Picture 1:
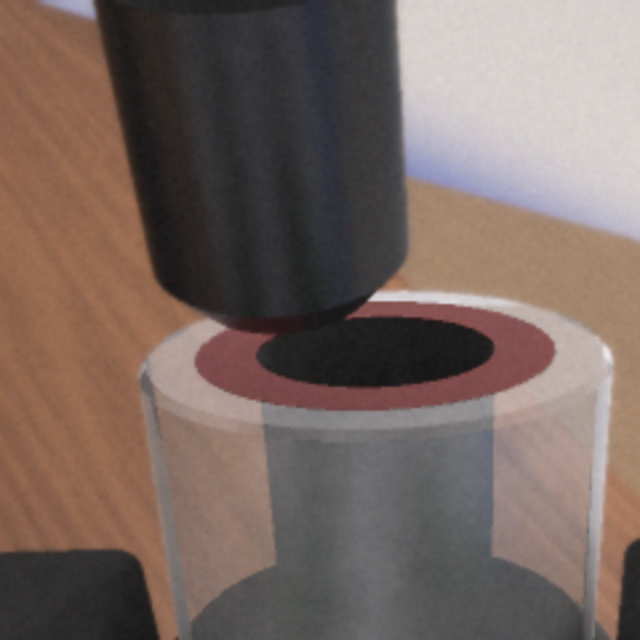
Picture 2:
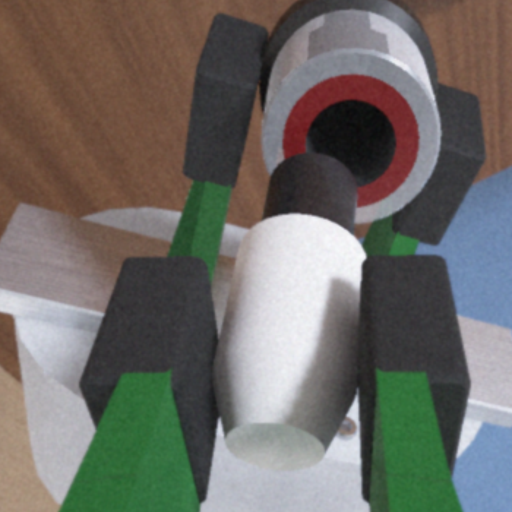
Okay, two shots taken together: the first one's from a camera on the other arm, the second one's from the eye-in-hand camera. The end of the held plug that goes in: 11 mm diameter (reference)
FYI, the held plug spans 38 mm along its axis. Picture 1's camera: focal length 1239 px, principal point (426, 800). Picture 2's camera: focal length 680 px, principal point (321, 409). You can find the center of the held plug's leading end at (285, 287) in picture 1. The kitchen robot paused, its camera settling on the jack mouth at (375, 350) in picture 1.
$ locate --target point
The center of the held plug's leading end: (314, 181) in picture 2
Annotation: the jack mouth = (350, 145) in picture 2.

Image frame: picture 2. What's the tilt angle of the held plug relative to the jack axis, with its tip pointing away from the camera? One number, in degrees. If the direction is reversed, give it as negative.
-13
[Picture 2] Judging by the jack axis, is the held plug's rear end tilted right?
no
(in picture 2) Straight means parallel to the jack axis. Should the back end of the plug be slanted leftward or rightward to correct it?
It should be slanted rightward.
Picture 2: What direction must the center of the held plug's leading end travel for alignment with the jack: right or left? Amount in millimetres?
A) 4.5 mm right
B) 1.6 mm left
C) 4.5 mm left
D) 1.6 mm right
A
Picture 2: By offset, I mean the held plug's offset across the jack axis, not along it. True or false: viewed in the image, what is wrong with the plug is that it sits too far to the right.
False
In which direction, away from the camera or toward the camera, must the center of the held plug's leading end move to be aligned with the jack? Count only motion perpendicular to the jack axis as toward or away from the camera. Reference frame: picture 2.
toward
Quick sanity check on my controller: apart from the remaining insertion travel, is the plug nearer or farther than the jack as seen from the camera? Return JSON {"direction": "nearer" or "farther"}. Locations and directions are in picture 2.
{"direction": "farther"}
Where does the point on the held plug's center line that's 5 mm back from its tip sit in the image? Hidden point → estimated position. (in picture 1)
(269, 169)
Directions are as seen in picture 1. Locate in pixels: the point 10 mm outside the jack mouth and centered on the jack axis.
(365, 113)
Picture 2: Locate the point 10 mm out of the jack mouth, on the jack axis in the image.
(352, 183)
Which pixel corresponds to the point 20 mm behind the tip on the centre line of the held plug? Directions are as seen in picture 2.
(296, 304)
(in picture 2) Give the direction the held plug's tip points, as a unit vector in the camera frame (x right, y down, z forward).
[0.09, -0.85, 0.52]
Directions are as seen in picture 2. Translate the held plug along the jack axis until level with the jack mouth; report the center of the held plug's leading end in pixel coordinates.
(315, 167)
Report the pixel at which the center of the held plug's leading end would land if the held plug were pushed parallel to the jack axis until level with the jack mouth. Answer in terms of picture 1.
(293, 377)
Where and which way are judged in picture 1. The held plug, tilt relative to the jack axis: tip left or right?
right
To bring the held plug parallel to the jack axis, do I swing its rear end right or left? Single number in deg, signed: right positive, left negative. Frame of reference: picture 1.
2
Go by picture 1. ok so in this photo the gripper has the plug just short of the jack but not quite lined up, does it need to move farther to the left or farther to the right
farther to the right
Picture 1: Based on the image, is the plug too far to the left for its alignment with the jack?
Yes
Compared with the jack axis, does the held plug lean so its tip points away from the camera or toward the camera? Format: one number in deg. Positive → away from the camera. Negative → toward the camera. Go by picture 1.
14
